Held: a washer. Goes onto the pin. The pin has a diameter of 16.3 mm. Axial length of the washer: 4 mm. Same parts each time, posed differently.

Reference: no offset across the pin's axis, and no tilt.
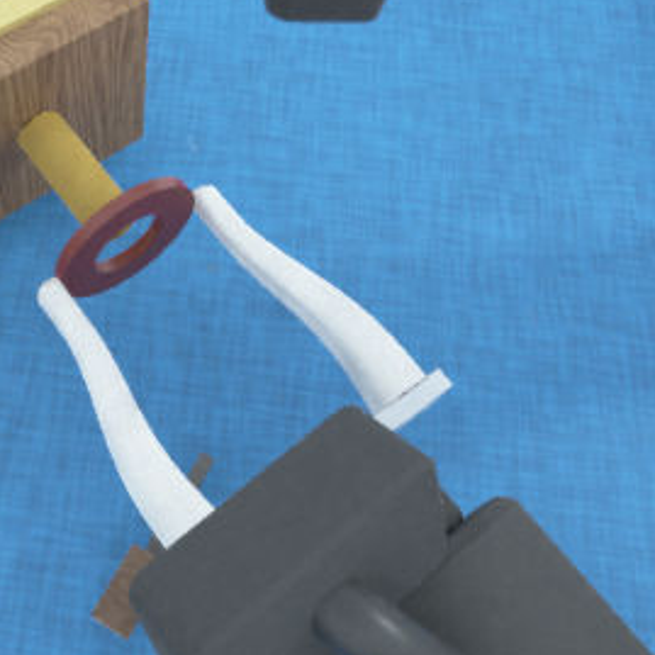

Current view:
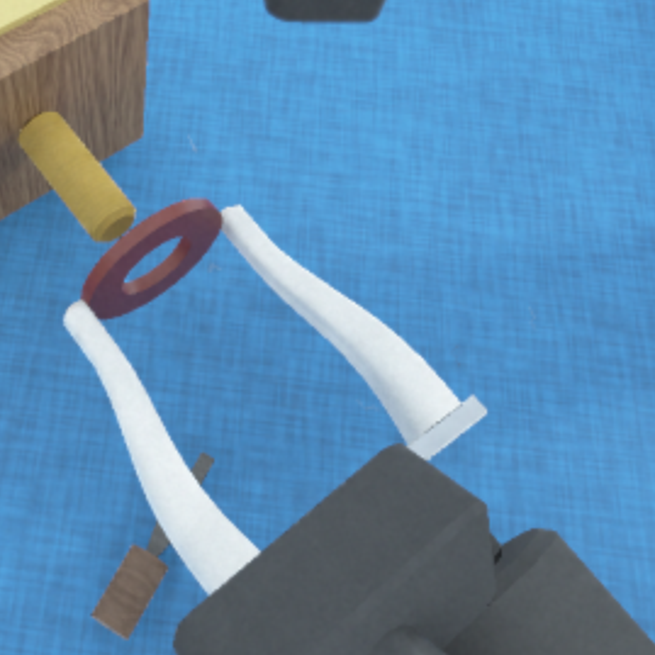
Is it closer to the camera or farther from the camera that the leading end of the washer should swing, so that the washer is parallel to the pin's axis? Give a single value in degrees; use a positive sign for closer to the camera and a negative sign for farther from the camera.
0
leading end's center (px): (148, 254)
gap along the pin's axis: 13.2 mm

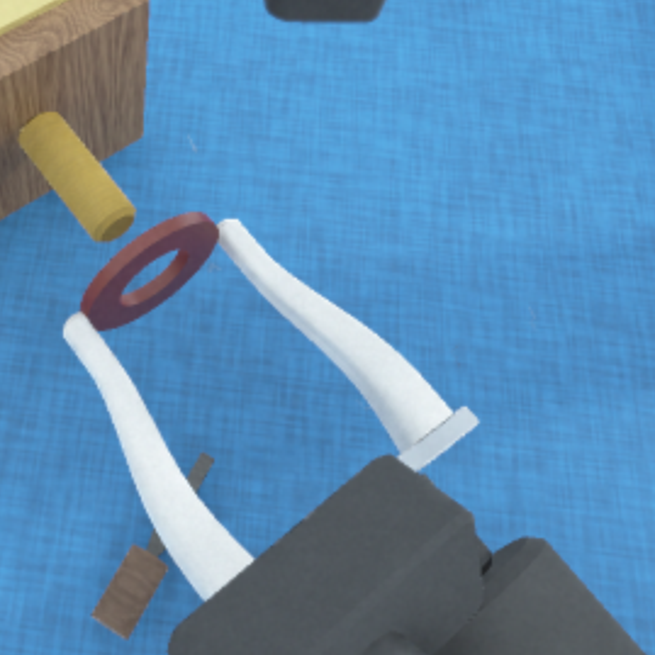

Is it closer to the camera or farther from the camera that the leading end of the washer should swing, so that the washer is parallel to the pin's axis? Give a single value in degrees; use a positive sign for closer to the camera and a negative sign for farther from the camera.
0
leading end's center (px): (146, 267)
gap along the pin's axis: 13.8 mm

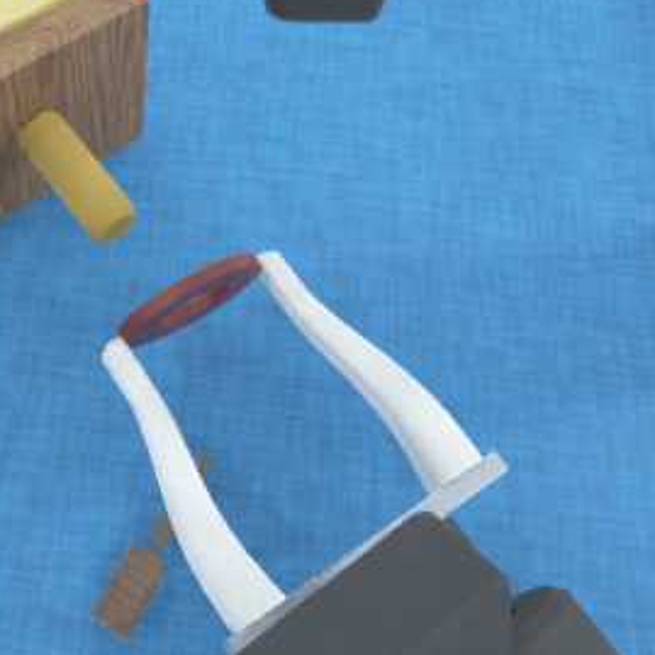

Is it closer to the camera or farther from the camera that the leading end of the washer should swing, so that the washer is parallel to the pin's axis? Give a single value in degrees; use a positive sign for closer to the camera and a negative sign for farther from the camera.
-6
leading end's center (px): (186, 295)
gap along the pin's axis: 25.8 mm

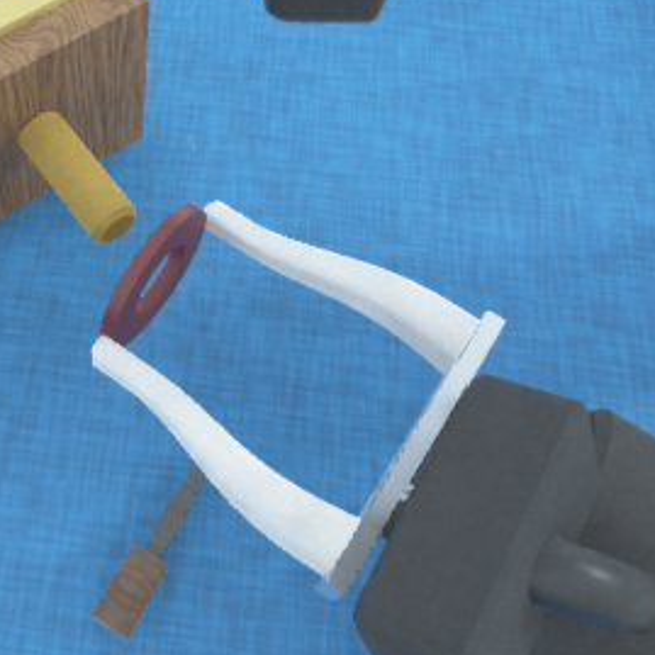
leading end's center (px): (148, 272)
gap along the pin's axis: 16.4 mm

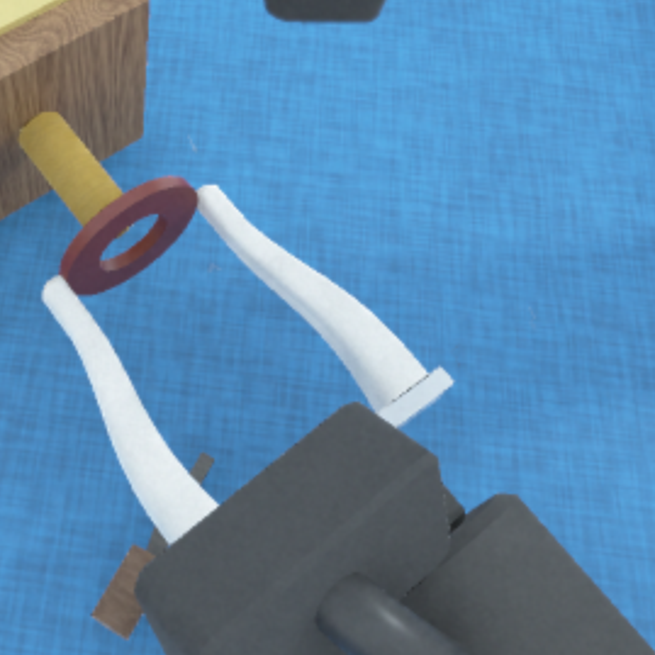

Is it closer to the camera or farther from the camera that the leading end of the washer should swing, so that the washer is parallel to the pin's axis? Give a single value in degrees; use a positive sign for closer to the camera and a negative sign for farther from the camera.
0
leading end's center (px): (125, 232)
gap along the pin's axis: 1.7 mm

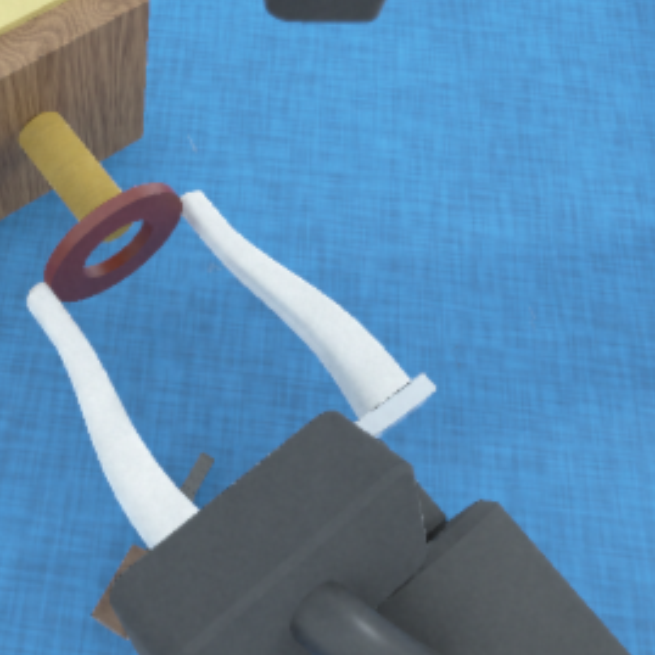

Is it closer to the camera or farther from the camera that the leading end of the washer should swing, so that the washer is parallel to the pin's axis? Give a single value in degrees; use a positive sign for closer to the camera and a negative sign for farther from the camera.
0
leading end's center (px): (110, 238)
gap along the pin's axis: 0.2 mm

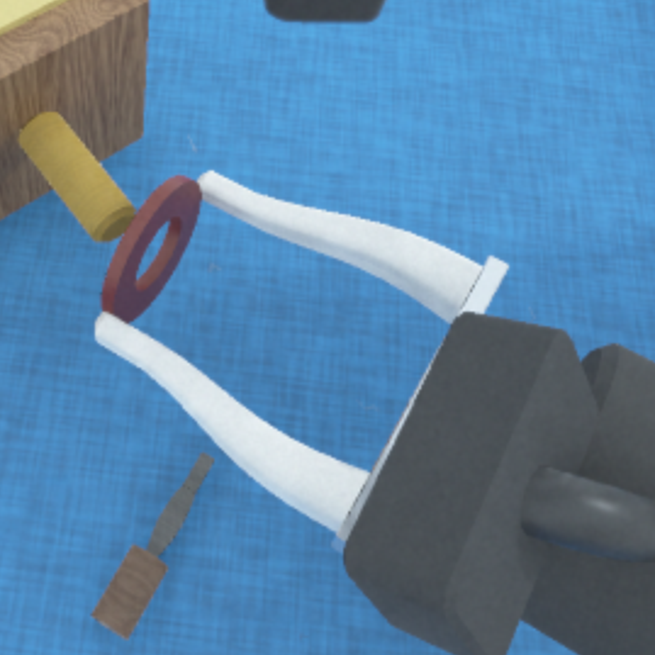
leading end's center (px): (146, 247)
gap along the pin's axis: 9.8 mm
